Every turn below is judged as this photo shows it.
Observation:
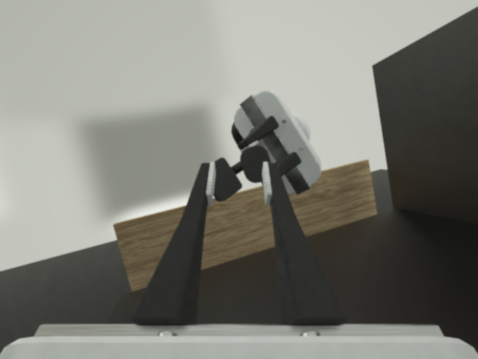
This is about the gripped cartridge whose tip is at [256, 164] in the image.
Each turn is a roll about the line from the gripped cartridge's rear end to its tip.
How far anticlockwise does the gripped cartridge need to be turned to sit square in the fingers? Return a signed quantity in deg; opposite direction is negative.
+15

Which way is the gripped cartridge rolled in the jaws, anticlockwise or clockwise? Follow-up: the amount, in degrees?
Clockwise, 15 degrees
